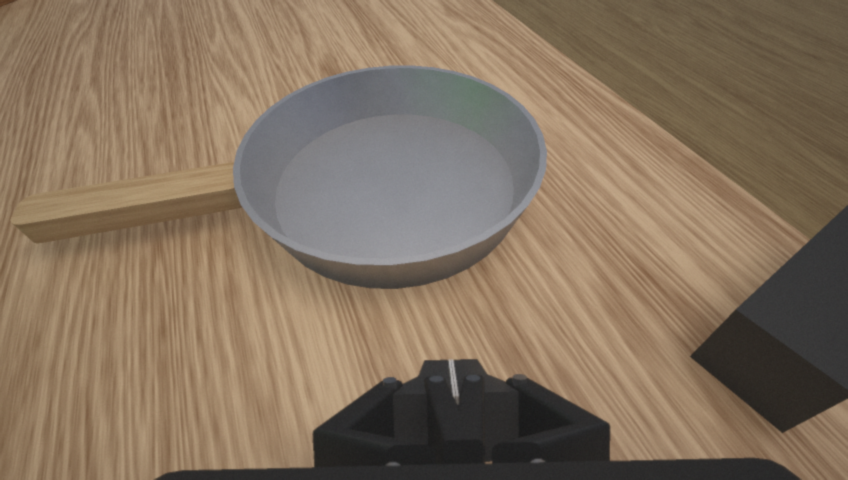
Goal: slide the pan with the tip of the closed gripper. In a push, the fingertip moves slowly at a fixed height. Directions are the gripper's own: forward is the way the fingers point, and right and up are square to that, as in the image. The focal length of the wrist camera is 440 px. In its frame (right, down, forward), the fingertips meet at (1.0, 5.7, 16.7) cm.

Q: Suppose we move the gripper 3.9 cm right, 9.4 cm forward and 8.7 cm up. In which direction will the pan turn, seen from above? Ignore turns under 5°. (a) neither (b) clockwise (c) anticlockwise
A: c

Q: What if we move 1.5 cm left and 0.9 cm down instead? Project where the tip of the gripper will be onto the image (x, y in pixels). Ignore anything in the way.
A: (411, 411)
